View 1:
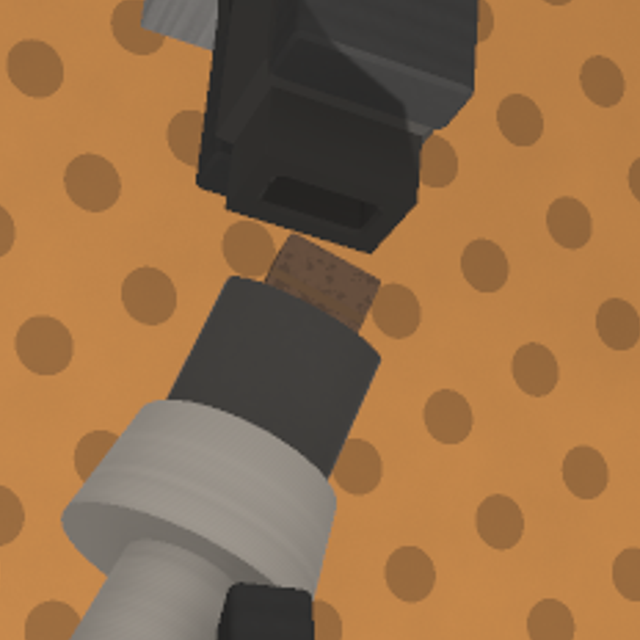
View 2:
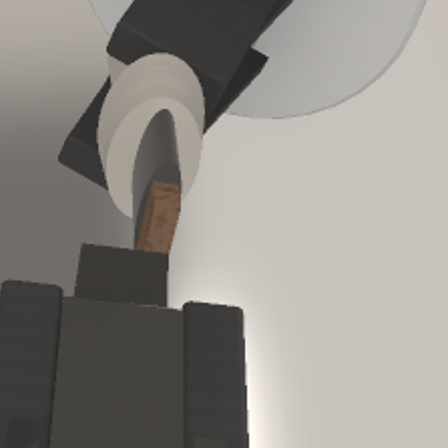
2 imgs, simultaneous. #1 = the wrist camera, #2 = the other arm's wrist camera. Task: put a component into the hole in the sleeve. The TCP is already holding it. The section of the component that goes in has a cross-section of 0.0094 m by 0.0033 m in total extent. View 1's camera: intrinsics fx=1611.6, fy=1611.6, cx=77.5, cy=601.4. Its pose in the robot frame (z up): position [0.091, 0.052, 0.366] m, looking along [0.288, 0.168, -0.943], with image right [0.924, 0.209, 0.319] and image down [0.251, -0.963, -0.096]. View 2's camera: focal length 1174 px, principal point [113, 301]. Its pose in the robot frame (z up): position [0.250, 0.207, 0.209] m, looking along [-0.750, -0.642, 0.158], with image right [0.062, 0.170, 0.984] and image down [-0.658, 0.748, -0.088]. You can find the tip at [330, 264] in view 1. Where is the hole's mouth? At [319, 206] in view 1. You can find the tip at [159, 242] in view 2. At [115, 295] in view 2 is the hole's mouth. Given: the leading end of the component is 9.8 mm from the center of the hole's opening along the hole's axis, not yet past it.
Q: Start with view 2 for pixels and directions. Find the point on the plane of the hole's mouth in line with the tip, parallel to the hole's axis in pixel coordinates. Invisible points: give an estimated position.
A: [158, 302]
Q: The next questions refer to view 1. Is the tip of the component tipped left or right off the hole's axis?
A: right
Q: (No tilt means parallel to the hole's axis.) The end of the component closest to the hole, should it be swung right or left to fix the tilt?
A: It should be swung left.
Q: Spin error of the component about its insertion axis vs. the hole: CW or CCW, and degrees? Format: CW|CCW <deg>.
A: CCW 4
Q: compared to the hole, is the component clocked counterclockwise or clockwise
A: counterclockwise
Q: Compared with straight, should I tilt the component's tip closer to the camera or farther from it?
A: Closer to the camera.
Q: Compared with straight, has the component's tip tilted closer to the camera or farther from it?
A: Farther from the camera.
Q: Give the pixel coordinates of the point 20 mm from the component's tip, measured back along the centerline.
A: [250, 433]
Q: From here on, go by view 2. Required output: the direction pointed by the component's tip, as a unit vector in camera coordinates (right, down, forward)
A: [0.00, 0.52, -0.85]
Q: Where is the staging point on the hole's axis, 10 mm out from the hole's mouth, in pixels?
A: [119, 233]
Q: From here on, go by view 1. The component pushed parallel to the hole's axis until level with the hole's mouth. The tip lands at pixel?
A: [338, 176]
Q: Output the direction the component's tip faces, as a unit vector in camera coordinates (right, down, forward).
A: [0.41, -0.81, 0.41]
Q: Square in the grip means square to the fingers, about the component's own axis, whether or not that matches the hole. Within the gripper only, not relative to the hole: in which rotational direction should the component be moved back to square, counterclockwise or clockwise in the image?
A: Counterclockwise
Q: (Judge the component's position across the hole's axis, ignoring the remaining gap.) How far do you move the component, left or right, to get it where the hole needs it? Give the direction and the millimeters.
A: 2 mm left
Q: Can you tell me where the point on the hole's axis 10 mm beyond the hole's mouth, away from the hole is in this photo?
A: [310, 294]
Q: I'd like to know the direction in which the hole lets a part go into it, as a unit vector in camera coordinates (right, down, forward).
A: [0.14, -0.92, 0.36]
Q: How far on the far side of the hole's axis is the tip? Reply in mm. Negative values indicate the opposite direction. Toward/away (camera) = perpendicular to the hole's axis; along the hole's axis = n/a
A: -5
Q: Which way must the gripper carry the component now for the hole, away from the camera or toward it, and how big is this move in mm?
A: Away from the camera, 5 mm.
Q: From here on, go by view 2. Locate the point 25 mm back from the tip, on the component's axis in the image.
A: [152, 155]
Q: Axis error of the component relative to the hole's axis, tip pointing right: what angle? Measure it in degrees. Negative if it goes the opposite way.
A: 2
